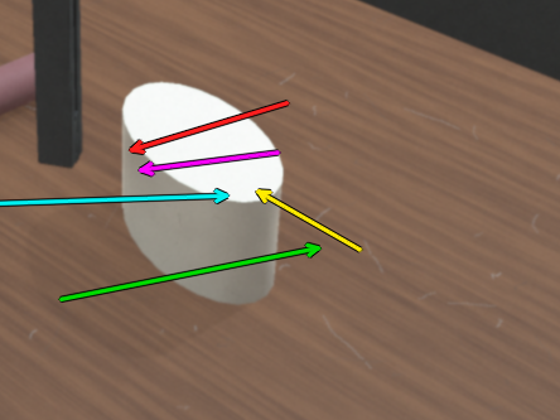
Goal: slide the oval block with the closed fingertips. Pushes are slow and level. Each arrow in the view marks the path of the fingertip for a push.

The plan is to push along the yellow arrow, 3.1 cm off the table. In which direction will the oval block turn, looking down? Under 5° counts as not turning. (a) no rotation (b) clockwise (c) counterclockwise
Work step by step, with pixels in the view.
The push goes from (359, 249) to (258, 191).
In the view, it goes mostly left.
The center of mass is at (198, 188). Projected to the push's height, it's at (199, 154).
The push's line passes through the center of mass.
Pushing left, through the center of mass, slides it with almost no turn.
Answer: a
